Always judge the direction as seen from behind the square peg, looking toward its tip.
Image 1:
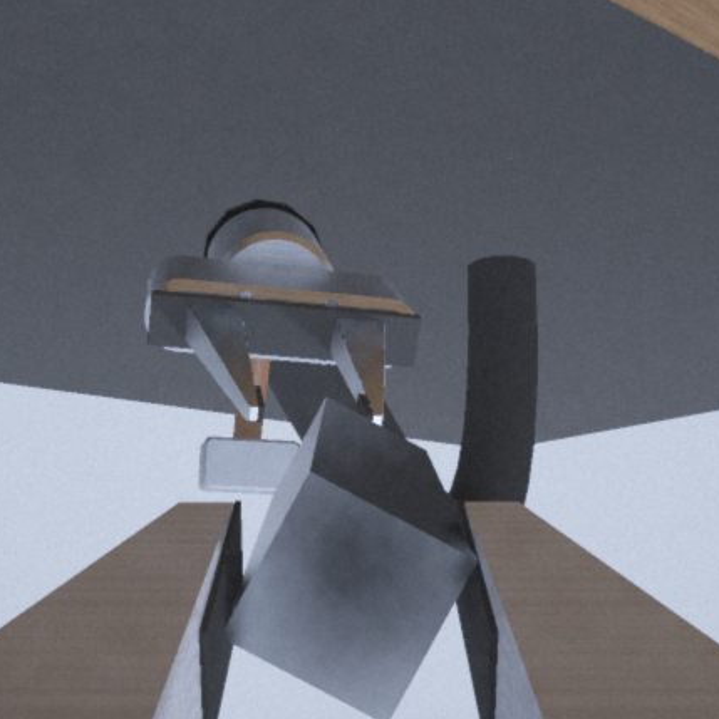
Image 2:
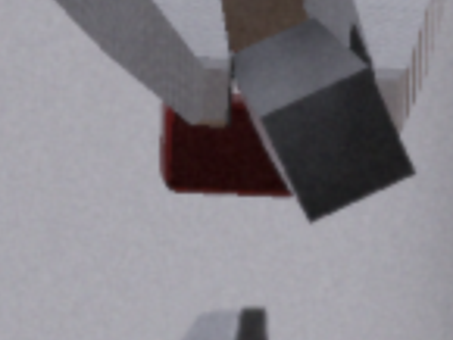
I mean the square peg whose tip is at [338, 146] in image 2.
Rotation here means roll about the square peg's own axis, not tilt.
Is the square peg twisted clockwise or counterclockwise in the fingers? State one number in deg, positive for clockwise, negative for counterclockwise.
28
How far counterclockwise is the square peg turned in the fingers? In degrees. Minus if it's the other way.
-28
